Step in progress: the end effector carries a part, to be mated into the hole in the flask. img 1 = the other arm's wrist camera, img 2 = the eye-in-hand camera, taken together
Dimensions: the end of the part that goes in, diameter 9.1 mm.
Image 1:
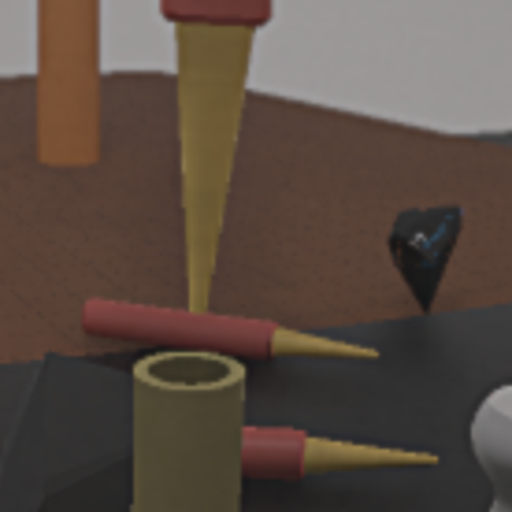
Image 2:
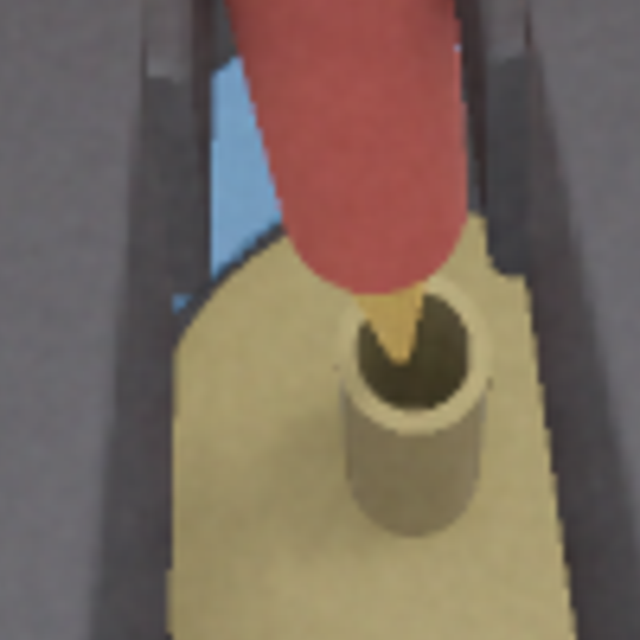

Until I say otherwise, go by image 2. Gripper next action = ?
Swing the part's upper end 3 degrees right, pivoting on its bottom. Move the part 1.2 mm right and 2.0 mm away from the camera. Then slide it straight in.
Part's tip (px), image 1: (197, 311)
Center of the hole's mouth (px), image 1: (189, 370)
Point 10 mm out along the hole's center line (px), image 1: (190, 287)
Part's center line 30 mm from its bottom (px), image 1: (213, 51)
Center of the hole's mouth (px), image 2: (413, 349)
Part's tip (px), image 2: (399, 349)
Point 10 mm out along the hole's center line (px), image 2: (413, 309)
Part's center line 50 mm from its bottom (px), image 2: (359, 104)
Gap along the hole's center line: 6.5 mm
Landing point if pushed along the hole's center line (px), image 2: (399, 374)
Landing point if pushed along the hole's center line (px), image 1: (196, 364)
